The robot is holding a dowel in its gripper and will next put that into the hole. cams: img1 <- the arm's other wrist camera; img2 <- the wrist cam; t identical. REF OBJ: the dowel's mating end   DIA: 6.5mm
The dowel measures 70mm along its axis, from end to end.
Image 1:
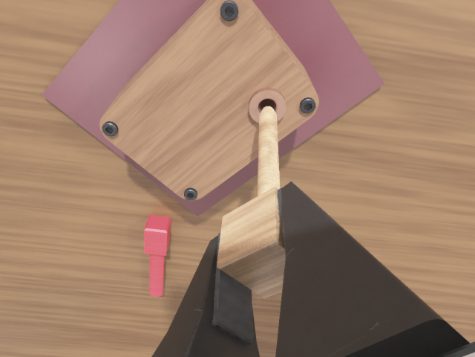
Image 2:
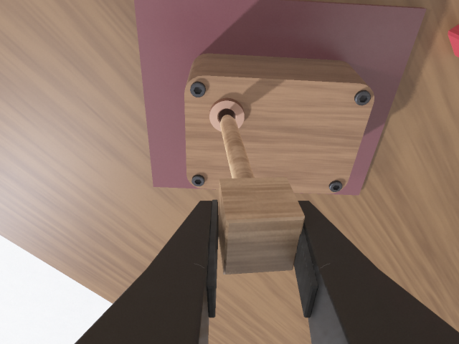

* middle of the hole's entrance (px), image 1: [267, 108]
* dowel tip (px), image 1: [267, 111]
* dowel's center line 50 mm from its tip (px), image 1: [268, 209]
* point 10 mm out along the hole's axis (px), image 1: [269, 119]
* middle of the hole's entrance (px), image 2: [226, 117]
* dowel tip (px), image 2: [227, 119]
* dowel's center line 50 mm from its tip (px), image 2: [248, 196]
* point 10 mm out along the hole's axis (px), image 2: [226, 128]
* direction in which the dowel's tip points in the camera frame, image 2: [-0.12, -0.55, 0.83]
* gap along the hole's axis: 3 mm
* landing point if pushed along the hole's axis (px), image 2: [227, 116]
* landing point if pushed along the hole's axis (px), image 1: [267, 108]
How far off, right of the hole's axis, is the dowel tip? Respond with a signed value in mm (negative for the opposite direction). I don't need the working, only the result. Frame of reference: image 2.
0
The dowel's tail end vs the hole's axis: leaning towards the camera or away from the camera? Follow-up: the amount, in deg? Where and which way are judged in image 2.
towards, 2°
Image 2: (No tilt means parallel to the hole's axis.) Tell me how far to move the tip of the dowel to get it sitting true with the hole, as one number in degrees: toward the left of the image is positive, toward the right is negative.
-7°
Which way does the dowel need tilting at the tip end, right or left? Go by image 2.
Right
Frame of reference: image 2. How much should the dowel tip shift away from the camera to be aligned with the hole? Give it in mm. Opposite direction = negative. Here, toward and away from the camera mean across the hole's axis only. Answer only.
0
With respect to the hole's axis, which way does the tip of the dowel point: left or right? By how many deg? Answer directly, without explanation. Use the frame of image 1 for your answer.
right, 5°
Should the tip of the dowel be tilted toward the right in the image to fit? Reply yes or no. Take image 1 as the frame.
no
